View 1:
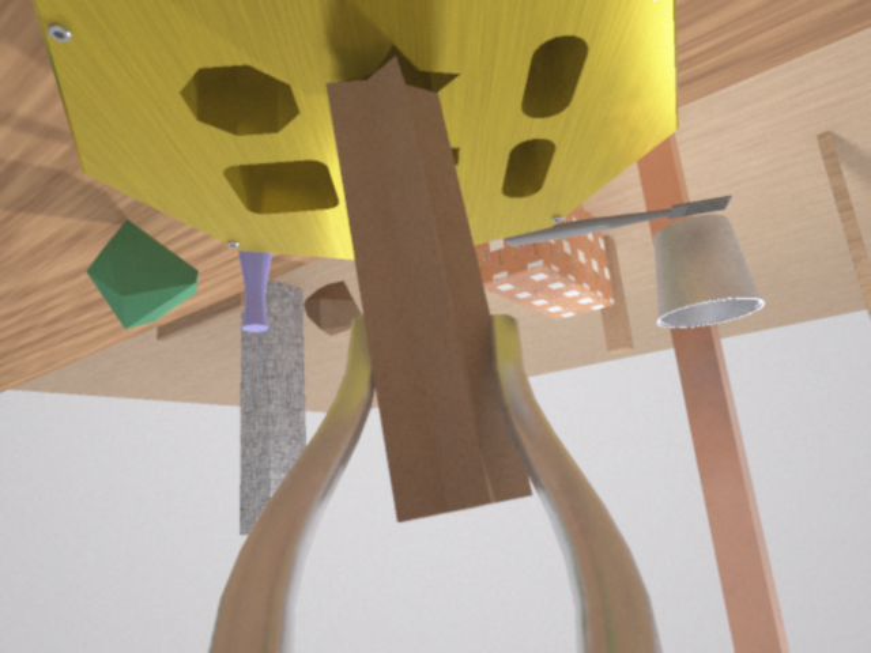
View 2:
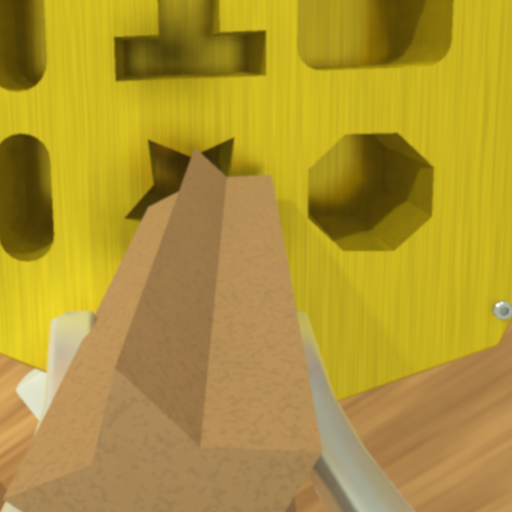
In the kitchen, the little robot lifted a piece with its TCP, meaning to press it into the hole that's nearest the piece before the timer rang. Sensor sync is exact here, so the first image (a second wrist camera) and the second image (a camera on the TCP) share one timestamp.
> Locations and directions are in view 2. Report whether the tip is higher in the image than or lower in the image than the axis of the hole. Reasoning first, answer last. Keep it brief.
Tip at (214, 210), hole at (191, 195)
Gap along the axis ≈ 5.2 mm
Pushed straight in, it lands at (212, 206)
Its miss has a component of 9.8 px toward the bottom of the picture
Scale that way ≈ 3.54 px/mm
Offset = 9.8 / 3.54 = 2.8 mm
Final answer: Lower
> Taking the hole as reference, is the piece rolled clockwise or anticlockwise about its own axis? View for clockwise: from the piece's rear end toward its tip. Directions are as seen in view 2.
Clockwise
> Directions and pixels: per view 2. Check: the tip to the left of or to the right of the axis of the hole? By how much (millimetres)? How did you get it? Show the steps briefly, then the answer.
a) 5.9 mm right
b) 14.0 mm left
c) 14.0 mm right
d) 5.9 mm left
Tip at (214, 210), hole at (191, 195)
Gap along the axis ≈ 5.2 mm
Pushed straight in, it lands at (212, 206)
Its miss has a component of 21.5 px to the right
Scale that way ≈ 3.66 px/mm
Offset = 21.5 / 3.66 = 5.9 mm
Final answer: a
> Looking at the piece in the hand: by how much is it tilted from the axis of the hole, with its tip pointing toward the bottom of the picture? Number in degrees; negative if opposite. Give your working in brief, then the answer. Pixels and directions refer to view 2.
Tip at (214, 210)
50 mm back along its center line: (204, 279)
If it were straight, that would be at (231, 268)
The difference has a component of 12.6 px toward the bottom of the picture
At about 4.87 px/mm, that's 12.6 / 4.87 = 2.6 mm
Its rear end leans asin(2.6 / 50) = 3° that way, so its tip points toward the top of the picture
Final answer: -3
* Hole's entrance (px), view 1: (398, 92)
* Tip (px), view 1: (379, 101)
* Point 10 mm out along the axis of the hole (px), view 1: (400, 120)
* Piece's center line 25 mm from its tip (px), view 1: (393, 173)
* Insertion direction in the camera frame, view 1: [-0.08, -0.96, 0.27]
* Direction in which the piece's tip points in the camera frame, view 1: [-0.19, -0.93, 0.31]
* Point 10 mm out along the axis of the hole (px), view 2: (193, 203)
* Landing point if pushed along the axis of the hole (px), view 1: (378, 86)
